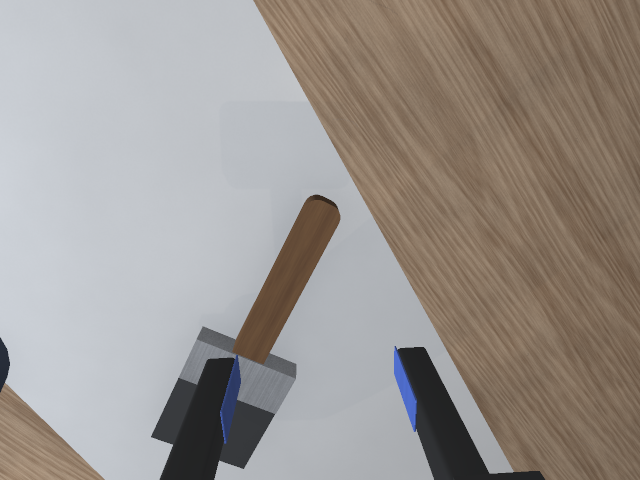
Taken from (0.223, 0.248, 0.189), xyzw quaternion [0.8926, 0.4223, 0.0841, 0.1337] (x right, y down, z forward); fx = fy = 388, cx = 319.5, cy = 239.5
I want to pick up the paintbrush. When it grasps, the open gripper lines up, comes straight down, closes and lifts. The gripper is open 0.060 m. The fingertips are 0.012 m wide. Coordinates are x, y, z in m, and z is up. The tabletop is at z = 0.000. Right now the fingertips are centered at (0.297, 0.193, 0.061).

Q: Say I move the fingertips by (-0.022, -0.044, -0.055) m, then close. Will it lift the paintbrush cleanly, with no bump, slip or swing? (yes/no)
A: no

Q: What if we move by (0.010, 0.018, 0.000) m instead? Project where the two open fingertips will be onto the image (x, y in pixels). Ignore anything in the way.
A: (292, 360) and (446, 351)

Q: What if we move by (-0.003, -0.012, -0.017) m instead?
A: (220, 354) and (358, 346)
